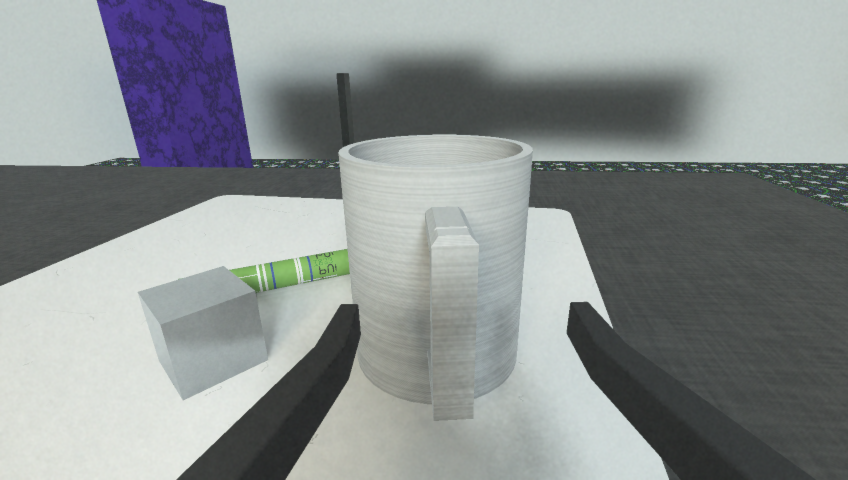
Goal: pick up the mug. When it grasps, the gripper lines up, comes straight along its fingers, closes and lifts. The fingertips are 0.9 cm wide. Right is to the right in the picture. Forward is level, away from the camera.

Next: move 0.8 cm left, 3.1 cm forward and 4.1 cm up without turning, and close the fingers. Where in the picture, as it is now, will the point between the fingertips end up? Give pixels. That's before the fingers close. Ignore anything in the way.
(426, 132)

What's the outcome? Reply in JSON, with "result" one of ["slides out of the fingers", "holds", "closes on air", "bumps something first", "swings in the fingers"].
{"result": "closes on air"}

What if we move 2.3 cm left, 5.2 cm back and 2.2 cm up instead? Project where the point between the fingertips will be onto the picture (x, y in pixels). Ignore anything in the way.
(295, 412)

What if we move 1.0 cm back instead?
(467, 343)

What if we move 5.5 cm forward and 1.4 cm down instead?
(450, 272)

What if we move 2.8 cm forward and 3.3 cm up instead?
(456, 161)
